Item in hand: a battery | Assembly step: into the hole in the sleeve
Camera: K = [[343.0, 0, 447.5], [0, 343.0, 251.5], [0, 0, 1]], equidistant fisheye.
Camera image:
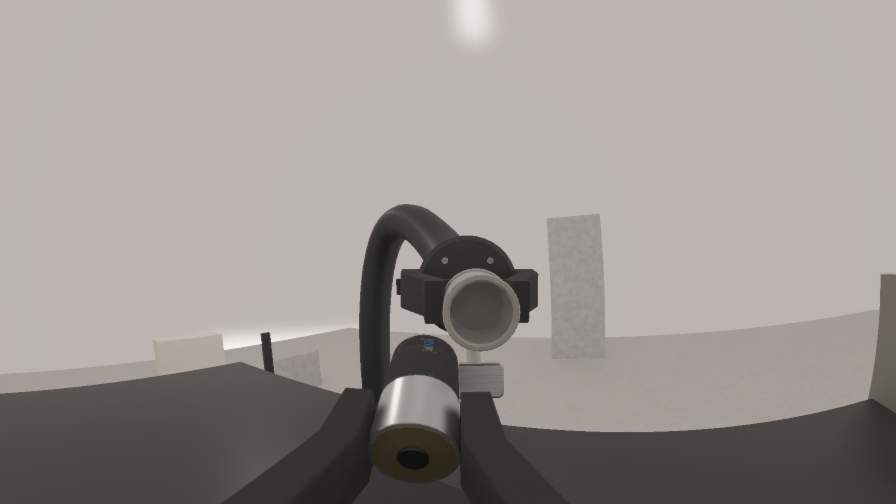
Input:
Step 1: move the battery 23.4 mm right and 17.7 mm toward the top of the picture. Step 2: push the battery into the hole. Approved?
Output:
No. Swing the battery's rear end 15° toward the top of the picture, pivoting on its tip. Then make that move, and push it straight in.
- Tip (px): (424, 363)
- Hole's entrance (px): (481, 313)
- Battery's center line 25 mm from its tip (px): (420, 402)
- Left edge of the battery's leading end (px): (392, 362)
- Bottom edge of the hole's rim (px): (481, 344)
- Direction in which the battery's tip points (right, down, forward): [0.01, -0.24, 0.97]
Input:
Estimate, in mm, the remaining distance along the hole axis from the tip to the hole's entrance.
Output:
Hard to tell from nearly end-on: about 10 to 26 mm. A look from the side would help.
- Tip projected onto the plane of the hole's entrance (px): (426, 354)
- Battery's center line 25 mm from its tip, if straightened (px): (419, 385)
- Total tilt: 15°
